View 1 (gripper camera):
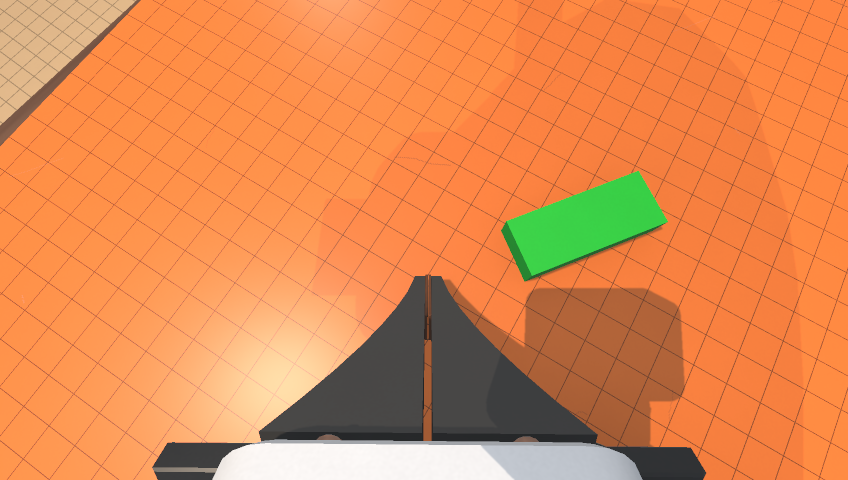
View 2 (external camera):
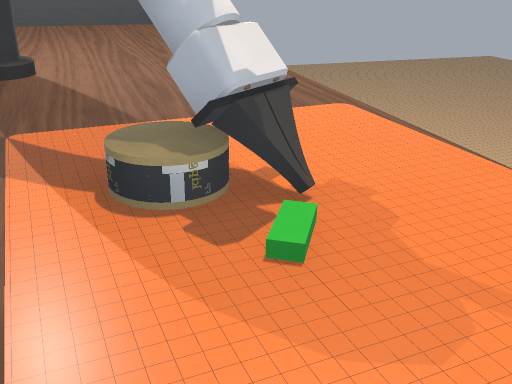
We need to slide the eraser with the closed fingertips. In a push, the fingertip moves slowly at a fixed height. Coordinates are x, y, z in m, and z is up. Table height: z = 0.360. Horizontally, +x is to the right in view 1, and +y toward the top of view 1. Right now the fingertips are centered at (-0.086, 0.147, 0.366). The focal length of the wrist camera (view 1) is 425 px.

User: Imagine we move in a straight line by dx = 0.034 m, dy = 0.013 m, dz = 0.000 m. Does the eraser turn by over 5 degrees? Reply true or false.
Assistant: false

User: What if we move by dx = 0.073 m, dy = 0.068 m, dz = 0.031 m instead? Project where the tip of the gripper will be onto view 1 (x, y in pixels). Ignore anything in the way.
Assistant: (654, 59)
